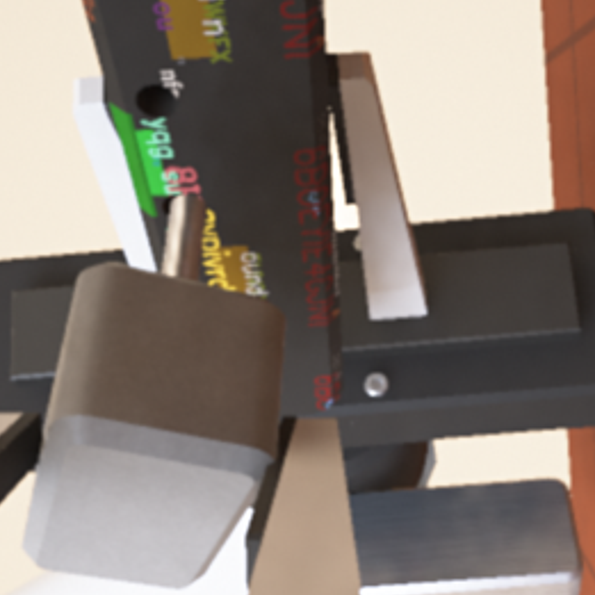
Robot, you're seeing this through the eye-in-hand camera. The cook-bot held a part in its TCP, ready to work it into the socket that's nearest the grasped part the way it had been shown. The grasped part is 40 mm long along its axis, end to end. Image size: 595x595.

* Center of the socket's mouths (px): x=169, y=157
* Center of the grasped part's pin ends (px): x=174, y=249
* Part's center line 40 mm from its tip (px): x=135, y=526
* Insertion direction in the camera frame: [-0.07, -0.86, 0.51]
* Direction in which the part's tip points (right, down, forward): [0.02, -0.87, 0.49]
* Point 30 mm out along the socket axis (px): x=163, y=339
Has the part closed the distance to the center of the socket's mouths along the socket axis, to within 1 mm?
No
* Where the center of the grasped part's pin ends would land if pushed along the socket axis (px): x=176, y=184
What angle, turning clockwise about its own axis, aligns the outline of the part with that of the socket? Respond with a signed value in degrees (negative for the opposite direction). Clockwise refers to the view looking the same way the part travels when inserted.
-21
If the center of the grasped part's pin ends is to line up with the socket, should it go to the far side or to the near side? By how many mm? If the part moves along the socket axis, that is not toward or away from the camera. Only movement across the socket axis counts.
Near side, 4.9 mm
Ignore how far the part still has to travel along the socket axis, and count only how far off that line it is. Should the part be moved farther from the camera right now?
No
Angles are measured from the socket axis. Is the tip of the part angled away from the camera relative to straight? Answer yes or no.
no
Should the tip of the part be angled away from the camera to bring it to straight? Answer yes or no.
yes
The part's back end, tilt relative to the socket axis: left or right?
Left
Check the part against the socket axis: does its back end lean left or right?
Left
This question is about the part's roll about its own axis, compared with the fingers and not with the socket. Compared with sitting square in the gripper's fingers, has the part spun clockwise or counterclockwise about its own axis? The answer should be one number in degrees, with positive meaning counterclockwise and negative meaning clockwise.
-21
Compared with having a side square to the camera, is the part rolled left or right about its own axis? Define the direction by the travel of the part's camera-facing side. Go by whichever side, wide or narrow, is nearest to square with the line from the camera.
Right
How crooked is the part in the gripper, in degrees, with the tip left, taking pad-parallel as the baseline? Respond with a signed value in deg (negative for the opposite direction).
0
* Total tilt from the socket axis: 6°
